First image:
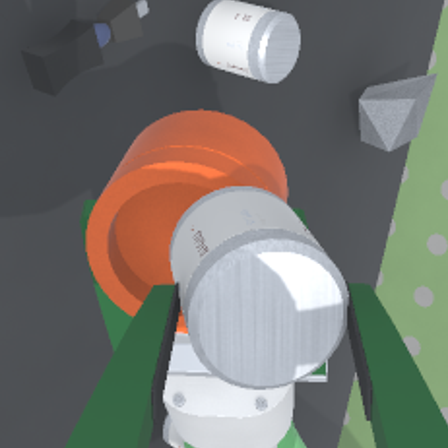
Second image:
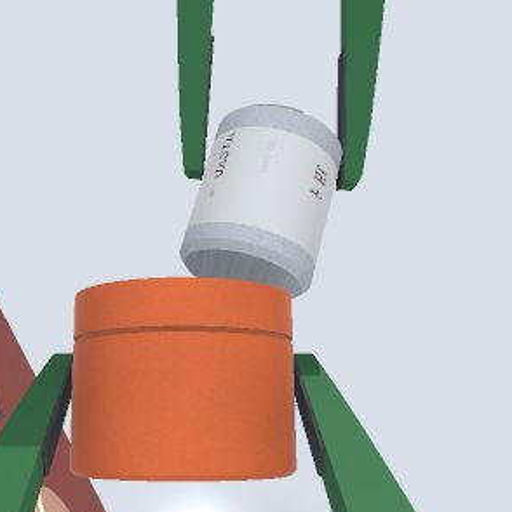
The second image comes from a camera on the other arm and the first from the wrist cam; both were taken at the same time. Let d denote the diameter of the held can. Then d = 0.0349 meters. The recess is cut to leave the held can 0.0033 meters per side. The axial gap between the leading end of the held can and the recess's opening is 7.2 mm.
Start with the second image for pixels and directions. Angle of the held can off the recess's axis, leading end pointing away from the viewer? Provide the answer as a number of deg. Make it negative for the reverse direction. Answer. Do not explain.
-9
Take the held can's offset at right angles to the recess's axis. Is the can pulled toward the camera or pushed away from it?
pushed
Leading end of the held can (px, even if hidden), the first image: [236, 248]
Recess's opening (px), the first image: [183, 252]
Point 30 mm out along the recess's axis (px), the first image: [162, 314]
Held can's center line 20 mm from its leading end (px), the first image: [251, 278]
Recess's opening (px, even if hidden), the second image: [183, 300]
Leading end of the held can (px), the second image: [242, 276]
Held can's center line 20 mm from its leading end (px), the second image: [260, 209]
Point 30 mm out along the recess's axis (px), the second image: [183, 185]
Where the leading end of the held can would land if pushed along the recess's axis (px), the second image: [242, 304]
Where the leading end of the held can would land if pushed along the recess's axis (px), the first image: [239, 235]
